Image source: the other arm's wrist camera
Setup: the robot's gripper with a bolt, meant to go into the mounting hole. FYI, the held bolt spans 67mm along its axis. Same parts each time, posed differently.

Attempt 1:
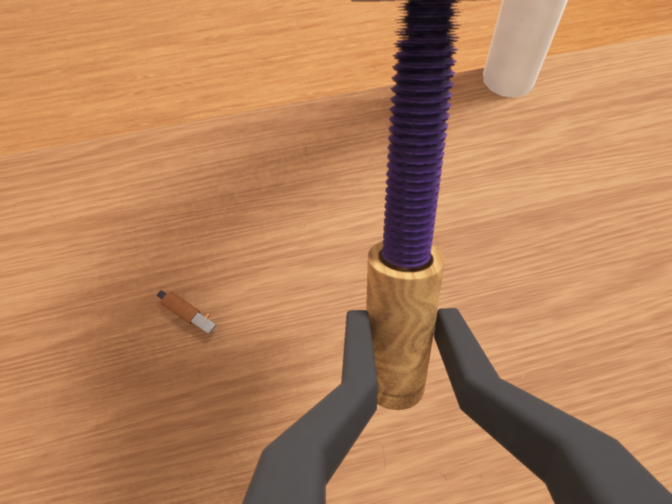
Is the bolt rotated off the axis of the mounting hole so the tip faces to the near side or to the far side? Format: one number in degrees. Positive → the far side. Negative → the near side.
0
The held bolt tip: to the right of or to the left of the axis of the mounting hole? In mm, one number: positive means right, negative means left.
0.0
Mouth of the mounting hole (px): (405, 256)
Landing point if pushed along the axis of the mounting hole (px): (405, 256)

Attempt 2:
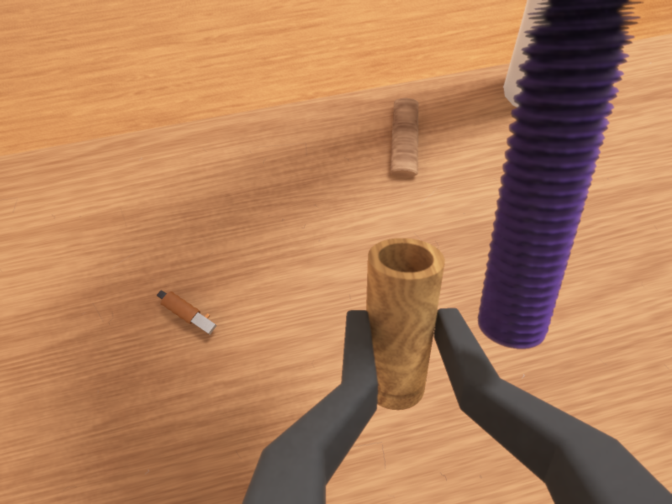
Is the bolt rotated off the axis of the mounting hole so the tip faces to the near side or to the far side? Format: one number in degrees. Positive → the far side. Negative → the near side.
+1
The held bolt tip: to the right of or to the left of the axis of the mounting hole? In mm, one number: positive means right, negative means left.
+23.1
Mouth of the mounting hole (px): (405, 256)
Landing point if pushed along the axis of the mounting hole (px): (508, 334)
